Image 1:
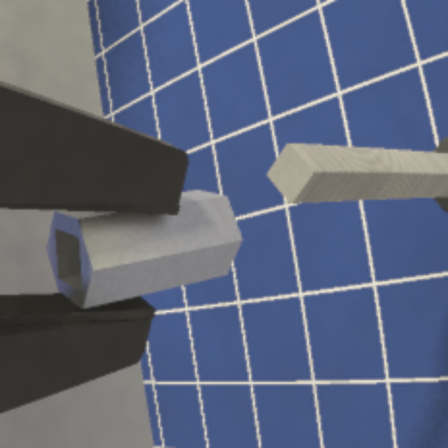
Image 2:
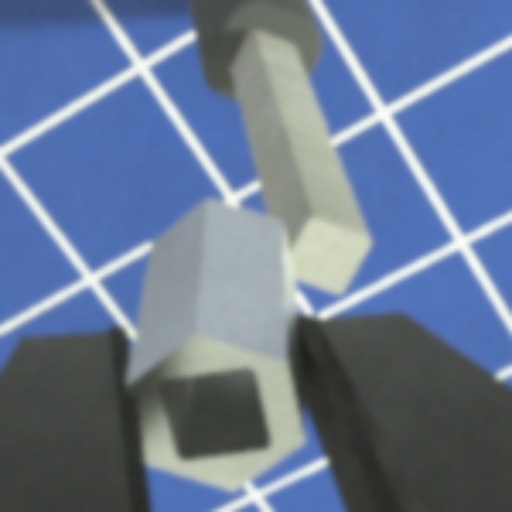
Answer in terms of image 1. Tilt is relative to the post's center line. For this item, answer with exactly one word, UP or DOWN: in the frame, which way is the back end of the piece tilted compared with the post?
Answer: DOWN
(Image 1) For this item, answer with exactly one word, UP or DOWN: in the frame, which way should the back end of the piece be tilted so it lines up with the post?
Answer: UP
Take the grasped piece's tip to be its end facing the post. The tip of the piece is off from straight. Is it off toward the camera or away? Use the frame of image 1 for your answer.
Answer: toward
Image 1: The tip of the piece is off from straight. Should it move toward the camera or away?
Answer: away
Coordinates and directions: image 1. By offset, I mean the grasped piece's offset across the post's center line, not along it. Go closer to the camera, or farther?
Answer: Closer.
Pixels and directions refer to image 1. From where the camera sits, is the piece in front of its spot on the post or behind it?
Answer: behind
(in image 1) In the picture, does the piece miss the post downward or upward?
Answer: It misses downward in the picture.
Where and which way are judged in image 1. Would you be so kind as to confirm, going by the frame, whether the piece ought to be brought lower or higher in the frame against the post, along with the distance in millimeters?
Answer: Higher, 8 mm
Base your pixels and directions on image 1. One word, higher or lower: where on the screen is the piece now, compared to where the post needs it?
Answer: lower
